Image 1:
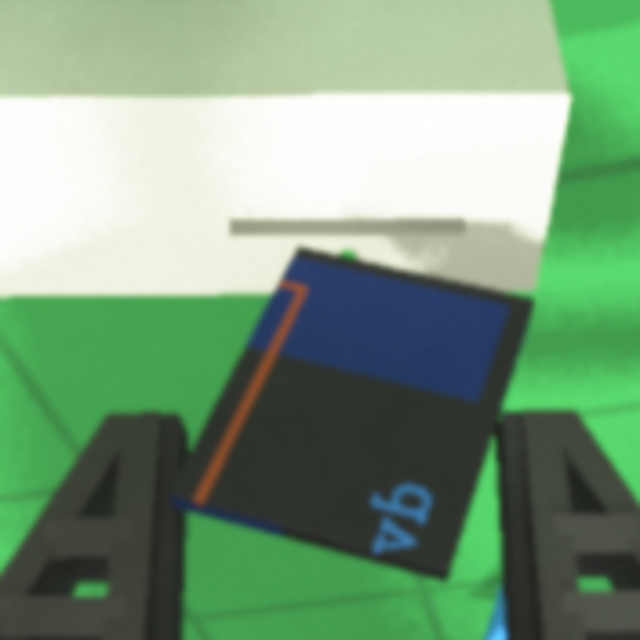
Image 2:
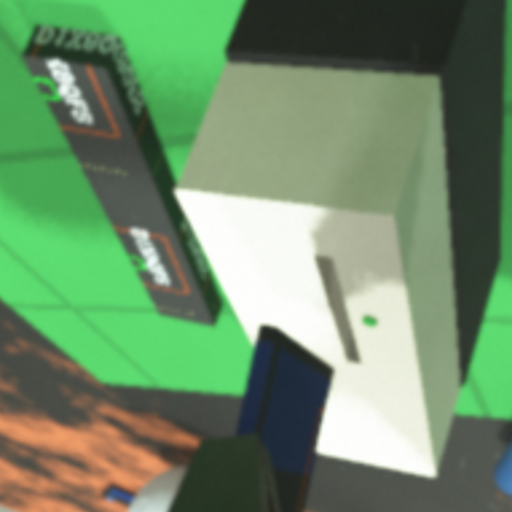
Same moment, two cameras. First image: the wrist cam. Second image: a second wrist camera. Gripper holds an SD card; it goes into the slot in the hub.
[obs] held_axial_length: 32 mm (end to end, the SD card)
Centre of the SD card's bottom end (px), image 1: (414, 277)
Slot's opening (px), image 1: (347, 226)
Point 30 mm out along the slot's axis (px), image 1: (350, 458)
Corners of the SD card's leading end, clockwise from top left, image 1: (298, 243), (536, 297), (533, 312), (298, 259)
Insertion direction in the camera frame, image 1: [-0.01, -0.80, 0.60]
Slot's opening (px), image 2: (340, 315)
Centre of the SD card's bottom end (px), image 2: (301, 347)
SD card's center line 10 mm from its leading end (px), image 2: (283, 431)
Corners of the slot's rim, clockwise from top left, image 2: (312, 254), (332, 257), (362, 364), (346, 361)
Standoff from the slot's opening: 8.6 mm
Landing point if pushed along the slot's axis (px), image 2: (323, 284)
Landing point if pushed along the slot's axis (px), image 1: (410, 218)

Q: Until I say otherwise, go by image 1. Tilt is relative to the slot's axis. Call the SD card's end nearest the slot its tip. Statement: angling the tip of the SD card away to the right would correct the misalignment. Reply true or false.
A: false

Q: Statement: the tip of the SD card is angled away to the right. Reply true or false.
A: true

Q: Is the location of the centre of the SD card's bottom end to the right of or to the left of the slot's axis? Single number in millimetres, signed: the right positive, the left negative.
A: +6.5

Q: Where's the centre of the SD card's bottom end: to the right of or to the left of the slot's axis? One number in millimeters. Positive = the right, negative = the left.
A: +6.5

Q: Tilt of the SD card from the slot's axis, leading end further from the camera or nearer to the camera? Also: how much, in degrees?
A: 1° further

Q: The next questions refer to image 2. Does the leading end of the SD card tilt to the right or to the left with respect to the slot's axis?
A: Left
